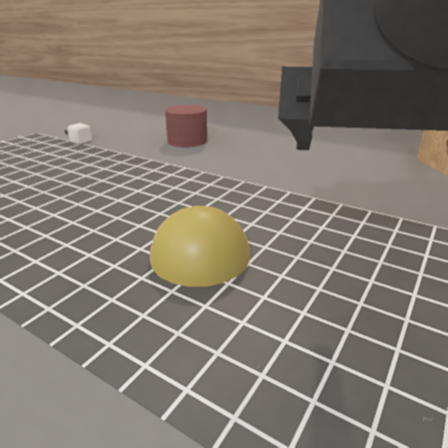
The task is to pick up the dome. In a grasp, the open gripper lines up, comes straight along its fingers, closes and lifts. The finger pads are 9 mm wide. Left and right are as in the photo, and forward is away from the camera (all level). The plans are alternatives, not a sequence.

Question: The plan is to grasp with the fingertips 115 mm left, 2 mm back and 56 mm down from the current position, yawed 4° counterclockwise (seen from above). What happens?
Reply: It slips out of the fingers as they lift.

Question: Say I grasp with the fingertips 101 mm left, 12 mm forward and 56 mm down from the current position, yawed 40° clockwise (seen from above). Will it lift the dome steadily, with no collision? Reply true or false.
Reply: false

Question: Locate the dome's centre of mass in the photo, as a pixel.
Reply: [199, 239]

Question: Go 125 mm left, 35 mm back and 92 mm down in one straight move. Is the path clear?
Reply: No

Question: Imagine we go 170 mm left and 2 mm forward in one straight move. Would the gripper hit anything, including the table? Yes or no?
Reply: No

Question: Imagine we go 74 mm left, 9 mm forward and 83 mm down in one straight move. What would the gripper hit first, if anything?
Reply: The dome

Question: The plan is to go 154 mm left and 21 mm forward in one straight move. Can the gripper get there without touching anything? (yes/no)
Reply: yes
